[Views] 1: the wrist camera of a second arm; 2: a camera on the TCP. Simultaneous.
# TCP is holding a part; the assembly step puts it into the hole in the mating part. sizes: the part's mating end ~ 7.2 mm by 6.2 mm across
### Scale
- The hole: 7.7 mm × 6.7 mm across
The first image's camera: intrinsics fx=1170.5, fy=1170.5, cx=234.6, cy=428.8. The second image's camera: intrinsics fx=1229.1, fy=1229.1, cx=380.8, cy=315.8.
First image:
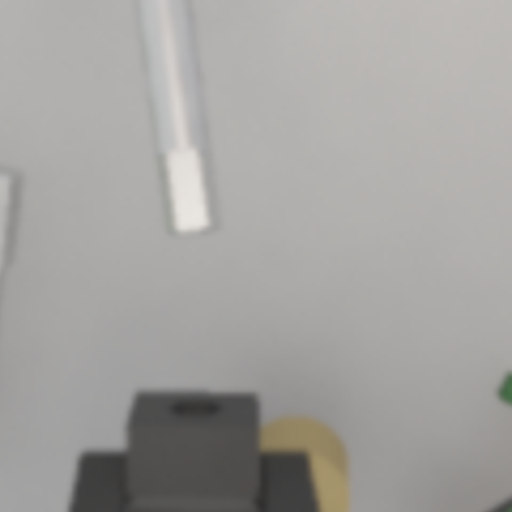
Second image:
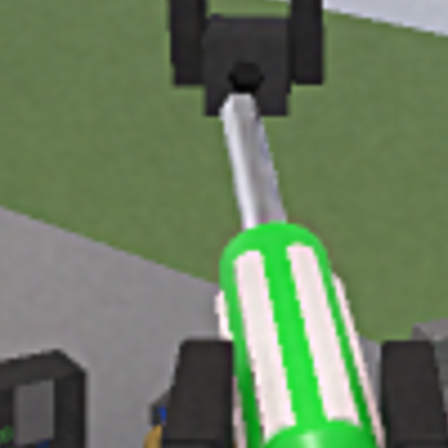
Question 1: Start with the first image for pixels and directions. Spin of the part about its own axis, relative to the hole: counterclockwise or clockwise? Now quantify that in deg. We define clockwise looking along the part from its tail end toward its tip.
Unclear from this view: somewhere between 6° clockwise and 25° counterclockwise. A closer look or another angle would help.

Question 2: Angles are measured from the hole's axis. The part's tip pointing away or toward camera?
toward

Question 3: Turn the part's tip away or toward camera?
away

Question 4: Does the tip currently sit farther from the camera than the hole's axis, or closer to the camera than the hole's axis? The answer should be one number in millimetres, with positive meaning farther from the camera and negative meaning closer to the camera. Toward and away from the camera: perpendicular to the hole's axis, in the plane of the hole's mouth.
-0.1

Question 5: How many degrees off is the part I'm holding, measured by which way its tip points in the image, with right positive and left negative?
8°

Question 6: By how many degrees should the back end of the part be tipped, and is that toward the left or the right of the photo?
8°, toward the right.

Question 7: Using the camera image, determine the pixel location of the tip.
(194, 232)

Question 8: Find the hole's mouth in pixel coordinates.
(195, 408)

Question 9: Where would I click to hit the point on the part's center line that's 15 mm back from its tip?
(178, 113)

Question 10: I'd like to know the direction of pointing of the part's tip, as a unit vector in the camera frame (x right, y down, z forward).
[0.14, 0.98, 0.12]

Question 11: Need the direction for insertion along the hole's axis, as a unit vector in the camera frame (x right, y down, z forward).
[-0.01, 0.95, 0.32]

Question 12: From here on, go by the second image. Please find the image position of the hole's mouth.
(246, 77)

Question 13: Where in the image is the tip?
(239, 108)

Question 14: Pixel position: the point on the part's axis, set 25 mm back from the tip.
(254, 176)

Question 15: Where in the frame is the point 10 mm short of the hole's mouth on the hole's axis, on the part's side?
(243, 90)

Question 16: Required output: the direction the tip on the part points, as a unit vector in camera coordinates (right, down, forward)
[-0.19, -0.59, 0.78]

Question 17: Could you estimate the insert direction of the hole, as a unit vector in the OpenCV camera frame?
[-0.05, -0.43, 0.90]

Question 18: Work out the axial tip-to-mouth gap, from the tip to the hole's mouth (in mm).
23.5

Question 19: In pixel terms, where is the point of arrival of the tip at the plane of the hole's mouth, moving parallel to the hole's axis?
(246, 77)

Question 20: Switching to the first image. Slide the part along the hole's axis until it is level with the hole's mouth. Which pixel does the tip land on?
(194, 408)

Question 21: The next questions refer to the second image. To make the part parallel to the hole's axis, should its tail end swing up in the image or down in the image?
Up

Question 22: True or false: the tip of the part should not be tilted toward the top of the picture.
True
